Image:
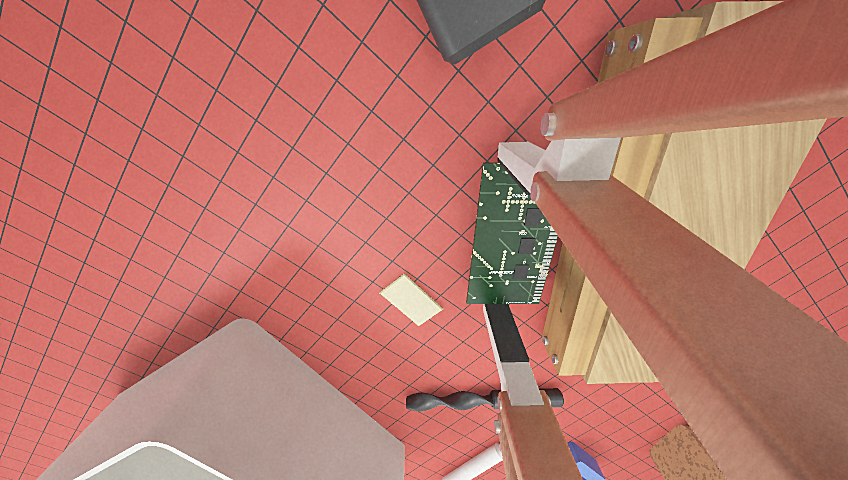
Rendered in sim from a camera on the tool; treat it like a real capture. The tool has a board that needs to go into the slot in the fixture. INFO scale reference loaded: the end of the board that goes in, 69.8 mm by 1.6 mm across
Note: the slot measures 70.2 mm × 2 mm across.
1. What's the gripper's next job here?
Twist the board 2.8° counterclockwise, as seen from its rear end. Move the board 3 mm toward the bottom of the picture and 2 mm to the near side. Then slide it straight in.

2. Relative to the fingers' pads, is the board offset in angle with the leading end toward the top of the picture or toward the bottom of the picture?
Down
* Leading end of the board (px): (555, 242)
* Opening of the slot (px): (575, 248)
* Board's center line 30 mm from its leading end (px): (488, 242)
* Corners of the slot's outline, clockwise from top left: (593, 170), (596, 171), (561, 311), (559, 308)
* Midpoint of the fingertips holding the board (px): (502, 238)
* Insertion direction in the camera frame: [1.00, -0.02, 0.01]
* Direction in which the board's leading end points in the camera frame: [1.00, 0.01, 0.04]
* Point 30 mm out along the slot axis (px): (507, 250)
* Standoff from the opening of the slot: 8 mm
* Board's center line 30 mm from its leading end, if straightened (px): (487, 243)
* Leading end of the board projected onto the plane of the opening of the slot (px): (573, 242)
